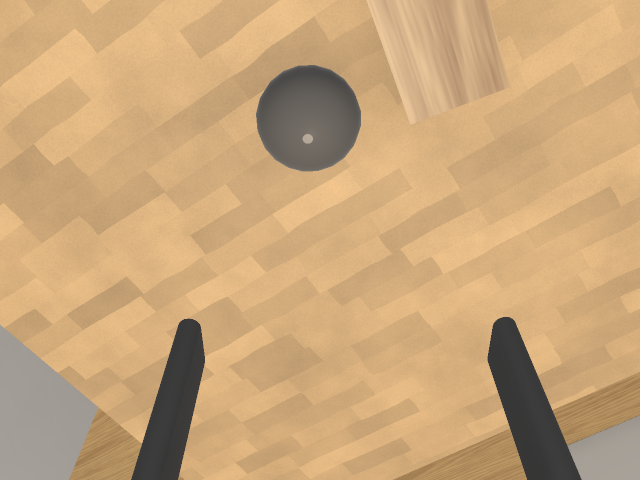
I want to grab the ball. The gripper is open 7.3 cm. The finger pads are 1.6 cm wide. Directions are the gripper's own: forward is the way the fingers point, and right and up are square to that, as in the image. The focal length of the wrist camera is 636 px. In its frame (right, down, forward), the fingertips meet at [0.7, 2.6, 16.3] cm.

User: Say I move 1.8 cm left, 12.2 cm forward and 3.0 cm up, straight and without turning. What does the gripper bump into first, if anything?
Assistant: Nothing
